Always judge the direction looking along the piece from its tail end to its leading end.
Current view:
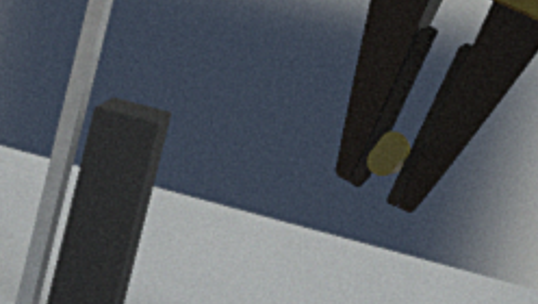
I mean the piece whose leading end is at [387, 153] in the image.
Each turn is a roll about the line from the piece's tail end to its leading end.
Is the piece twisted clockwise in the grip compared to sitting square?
no
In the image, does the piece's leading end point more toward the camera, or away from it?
toward
